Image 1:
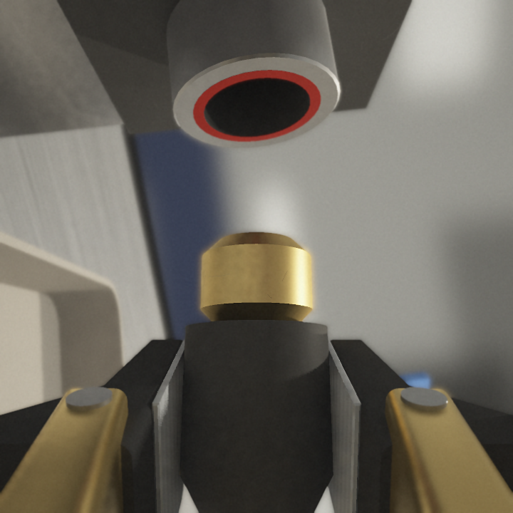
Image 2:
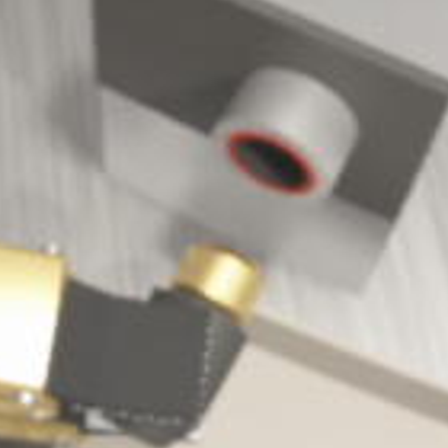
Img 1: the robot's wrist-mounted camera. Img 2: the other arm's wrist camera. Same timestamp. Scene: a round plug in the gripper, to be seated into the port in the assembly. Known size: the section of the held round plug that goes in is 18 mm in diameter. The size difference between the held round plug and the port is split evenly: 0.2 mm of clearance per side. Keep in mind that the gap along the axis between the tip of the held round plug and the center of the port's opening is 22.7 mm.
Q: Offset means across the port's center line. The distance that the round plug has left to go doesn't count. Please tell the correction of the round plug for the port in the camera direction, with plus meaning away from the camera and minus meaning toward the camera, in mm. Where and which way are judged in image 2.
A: -2.5 mm
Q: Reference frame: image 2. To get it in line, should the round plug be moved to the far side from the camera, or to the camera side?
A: To the camera side, 2.5 mm.
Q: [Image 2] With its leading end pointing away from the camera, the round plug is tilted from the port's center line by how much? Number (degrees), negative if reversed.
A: -7
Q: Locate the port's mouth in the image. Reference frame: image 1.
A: (257, 110)
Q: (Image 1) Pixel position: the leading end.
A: (256, 242)
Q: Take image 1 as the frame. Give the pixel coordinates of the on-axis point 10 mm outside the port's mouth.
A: (264, 163)
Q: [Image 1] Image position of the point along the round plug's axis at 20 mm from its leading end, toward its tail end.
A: (256, 366)
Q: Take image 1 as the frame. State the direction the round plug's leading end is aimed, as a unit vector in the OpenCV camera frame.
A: [0.00, -0.97, 0.24]
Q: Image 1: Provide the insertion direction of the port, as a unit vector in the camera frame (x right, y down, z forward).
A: [-0.12, -0.96, 0.23]
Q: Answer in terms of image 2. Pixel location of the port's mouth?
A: (270, 164)
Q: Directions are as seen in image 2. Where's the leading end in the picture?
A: (232, 258)
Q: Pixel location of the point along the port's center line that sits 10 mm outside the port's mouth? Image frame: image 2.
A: (249, 200)
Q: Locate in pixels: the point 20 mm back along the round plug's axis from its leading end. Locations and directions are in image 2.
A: (186, 339)
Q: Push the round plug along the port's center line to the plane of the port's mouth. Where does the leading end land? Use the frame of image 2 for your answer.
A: (279, 175)
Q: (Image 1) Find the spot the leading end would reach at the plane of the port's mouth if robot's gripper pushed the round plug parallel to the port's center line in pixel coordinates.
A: (241, 120)
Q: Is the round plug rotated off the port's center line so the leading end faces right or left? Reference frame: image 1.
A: right
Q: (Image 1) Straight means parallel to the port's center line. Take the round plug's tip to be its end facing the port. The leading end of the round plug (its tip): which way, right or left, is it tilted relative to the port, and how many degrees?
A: Right, 7°
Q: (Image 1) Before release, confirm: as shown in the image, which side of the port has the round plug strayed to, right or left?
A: Left
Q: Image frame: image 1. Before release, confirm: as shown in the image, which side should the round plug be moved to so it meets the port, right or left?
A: Right
